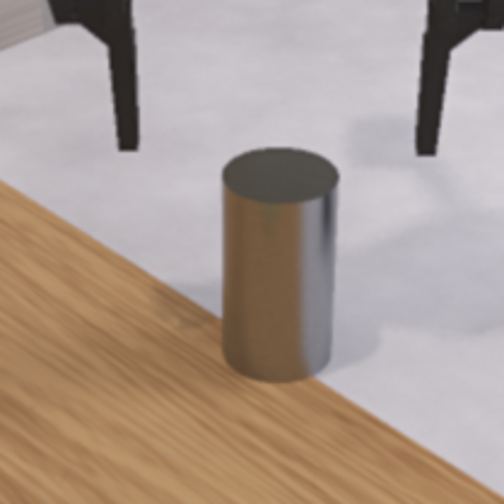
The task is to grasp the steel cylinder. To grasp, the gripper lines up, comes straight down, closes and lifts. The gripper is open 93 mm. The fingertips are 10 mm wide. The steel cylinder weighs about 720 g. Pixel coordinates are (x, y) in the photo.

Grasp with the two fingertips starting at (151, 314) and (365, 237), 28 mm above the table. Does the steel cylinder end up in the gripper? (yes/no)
yes
